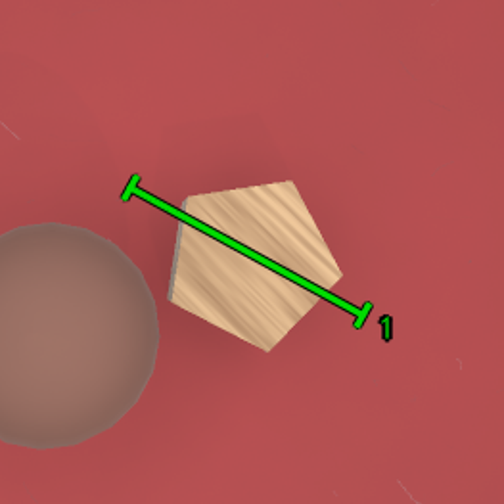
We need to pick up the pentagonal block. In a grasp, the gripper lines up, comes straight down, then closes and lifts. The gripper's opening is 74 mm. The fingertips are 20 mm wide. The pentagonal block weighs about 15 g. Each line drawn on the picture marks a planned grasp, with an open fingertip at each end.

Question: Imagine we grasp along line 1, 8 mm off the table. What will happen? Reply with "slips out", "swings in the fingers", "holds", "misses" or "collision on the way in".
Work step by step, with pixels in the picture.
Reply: Open fingertips: [130, 187] and [362, 315]
Way in: clear.
The fingers overlap it by 10 mm from their tips.
Width at the pads: 45 mm
Once gripped, the pads press on it head-on.
Weight: about 15 g
Center of mass: [246, 261], 3 mm horizontally from the middle of where it's gripped
The pads can hold that.
Answer: holds
